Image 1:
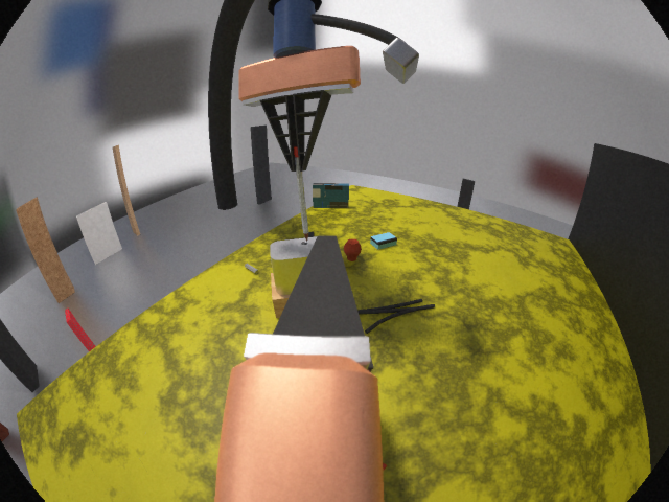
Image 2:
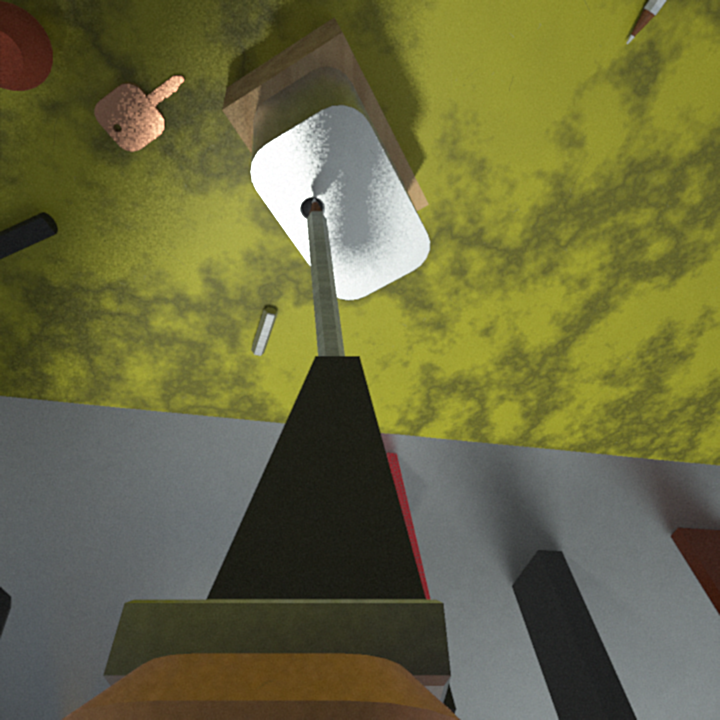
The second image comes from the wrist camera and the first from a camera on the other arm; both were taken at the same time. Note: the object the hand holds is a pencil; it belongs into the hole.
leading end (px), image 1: (307, 243)
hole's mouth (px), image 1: (304, 243)
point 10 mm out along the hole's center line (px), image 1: (304, 236)
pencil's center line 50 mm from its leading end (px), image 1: (303, 206)
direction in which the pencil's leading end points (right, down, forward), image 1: [0.06, 0.88, 0.46]
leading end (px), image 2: (314, 199)
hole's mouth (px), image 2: (312, 208)
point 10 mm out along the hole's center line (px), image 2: (314, 220)
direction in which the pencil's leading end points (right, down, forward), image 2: [-0.11, -0.68, 0.72]
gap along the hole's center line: 1 mm
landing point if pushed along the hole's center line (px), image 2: (314, 197)
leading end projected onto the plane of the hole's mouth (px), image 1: (307, 243)
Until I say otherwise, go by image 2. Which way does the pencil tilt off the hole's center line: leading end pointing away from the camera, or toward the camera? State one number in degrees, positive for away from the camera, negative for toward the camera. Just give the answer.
-4
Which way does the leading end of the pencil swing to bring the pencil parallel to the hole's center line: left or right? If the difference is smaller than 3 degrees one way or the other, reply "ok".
ok
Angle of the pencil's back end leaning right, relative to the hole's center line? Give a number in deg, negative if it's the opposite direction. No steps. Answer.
-1
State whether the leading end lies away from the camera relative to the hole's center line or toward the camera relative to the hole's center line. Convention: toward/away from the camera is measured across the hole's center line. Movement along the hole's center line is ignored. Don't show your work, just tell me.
toward
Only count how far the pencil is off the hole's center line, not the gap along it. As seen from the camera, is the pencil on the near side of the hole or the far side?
near
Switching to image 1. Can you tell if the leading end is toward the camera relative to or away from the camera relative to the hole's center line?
toward
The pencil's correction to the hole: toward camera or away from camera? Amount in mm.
Away from camera, 2 mm.
